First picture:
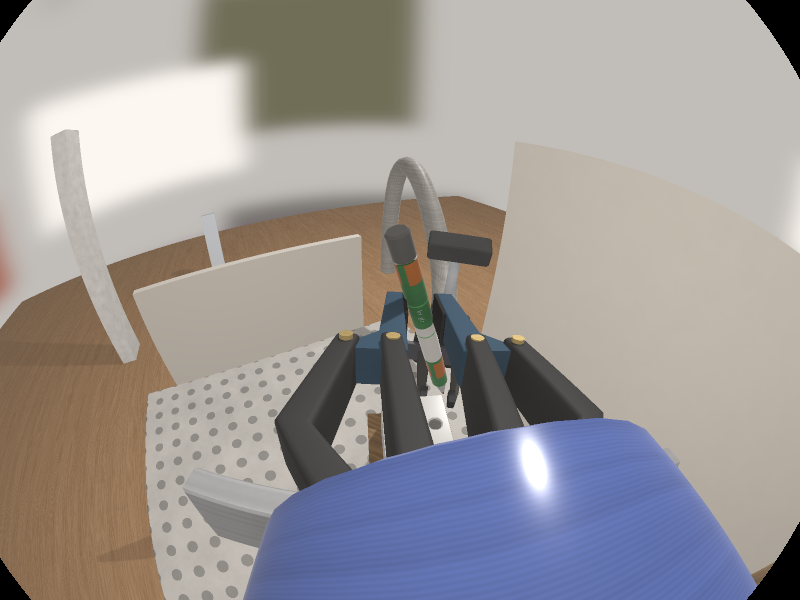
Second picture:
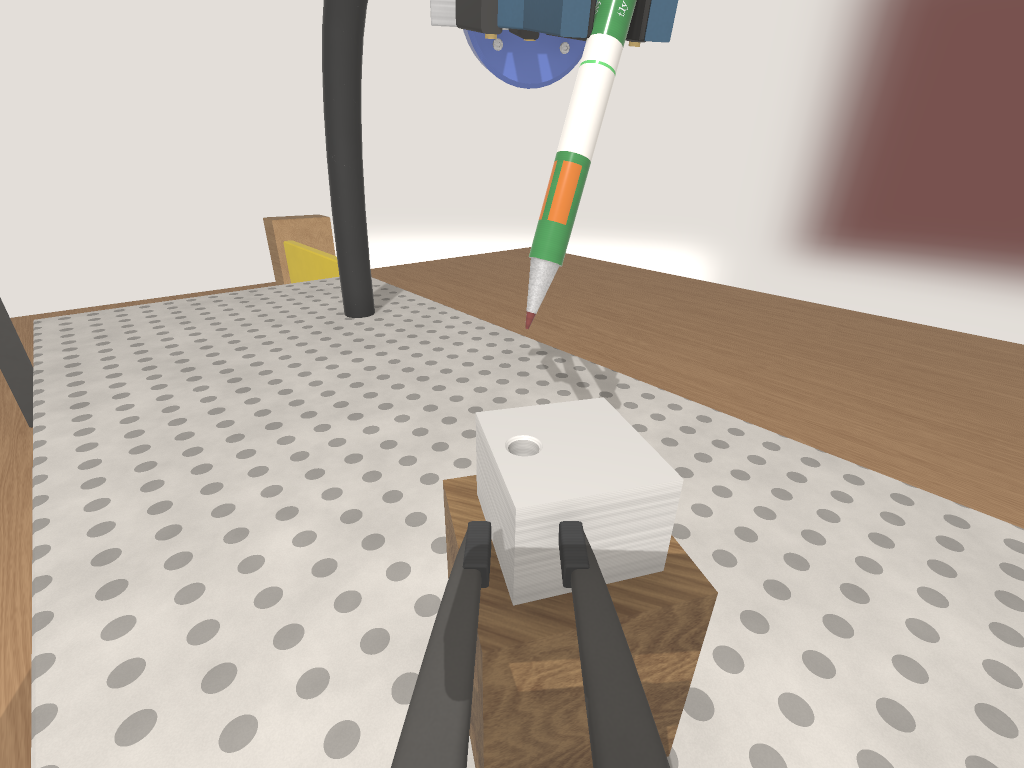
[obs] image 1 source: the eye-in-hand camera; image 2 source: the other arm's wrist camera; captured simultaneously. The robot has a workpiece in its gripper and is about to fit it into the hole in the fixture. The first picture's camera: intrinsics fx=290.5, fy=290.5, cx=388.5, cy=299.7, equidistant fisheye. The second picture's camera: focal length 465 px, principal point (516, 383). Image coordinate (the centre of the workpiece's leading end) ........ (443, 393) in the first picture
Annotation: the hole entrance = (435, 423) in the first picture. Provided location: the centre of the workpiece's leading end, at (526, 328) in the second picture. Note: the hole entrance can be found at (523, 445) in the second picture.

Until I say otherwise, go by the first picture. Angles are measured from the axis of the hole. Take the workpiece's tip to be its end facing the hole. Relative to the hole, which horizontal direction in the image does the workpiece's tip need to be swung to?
Left
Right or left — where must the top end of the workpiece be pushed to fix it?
It must be pushed to the right.
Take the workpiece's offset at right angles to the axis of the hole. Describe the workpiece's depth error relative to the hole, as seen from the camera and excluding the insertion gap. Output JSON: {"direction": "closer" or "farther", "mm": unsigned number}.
{"direction": "closer", "mm": 1.8}
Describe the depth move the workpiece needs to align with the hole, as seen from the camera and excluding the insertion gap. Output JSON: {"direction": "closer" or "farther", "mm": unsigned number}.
{"direction": "farther", "mm": 1.8}
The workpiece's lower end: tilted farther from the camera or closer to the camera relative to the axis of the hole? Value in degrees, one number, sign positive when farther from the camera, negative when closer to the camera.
17
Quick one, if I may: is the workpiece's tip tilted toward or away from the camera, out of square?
Away
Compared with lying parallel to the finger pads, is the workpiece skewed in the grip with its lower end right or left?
Right
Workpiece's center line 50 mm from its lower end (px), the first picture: (433, 358)
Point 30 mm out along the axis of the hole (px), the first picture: (440, 402)
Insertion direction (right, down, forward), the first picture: [-0.02, 0.85, 0.53]
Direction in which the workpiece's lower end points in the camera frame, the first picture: [0.27, 0.69, 0.67]
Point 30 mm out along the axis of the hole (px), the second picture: (526, 369)
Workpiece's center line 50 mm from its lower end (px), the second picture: (570, 169)
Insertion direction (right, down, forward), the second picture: [-0.02, 0.90, 0.43]
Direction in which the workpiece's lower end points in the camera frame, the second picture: [-0.26, 0.95, 0.17]
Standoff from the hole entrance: 43.6 mm
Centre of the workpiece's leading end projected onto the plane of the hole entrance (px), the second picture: (522, 442)
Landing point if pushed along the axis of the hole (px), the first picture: (435, 425)
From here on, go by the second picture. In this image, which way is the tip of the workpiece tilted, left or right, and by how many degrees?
Left, 13 degrees
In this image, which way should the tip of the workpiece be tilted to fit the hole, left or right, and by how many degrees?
Right, 13 degrees
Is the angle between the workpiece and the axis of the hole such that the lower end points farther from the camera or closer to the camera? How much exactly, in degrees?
Closer, 16°
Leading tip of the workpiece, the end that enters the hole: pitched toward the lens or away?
Toward the lens
